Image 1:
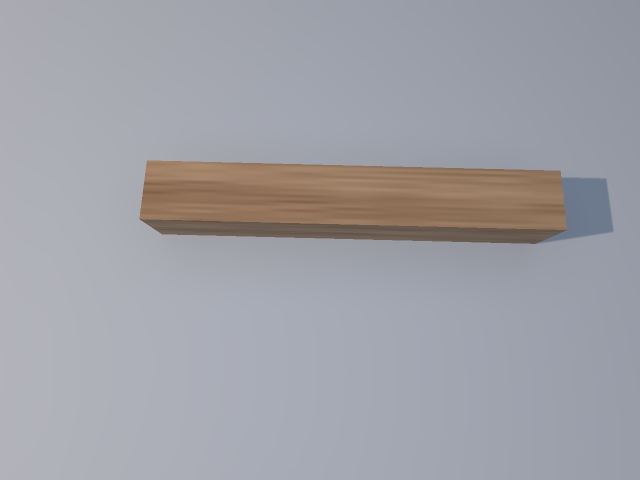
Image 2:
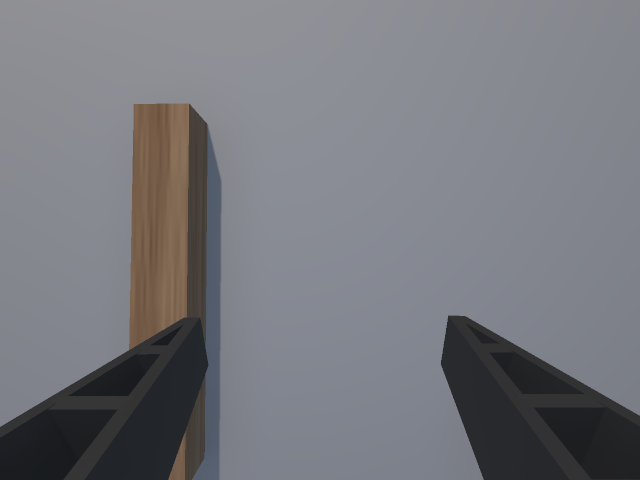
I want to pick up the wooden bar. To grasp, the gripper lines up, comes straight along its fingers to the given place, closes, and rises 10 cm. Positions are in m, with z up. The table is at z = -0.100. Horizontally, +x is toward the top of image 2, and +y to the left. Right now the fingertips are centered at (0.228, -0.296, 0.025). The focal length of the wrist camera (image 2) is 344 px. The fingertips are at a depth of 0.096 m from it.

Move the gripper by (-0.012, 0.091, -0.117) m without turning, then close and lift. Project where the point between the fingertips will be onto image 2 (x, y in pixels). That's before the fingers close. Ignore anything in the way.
(176, 313)

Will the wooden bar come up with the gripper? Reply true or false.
true

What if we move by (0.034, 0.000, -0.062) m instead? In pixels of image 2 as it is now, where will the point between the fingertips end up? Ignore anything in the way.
(323, 232)

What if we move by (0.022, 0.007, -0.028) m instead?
(304, 259)
